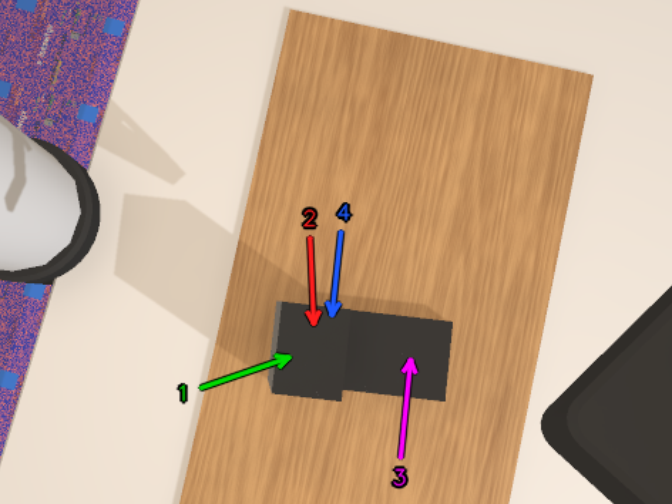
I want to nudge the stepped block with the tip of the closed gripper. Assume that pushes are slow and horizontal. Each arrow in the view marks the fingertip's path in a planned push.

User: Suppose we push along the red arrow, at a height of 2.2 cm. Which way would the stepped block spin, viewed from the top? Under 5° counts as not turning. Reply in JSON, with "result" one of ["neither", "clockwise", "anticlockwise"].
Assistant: {"result": "anticlockwise"}

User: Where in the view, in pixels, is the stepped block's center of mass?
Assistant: (327, 348)

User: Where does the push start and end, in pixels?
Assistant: From (310, 237) to (313, 323)
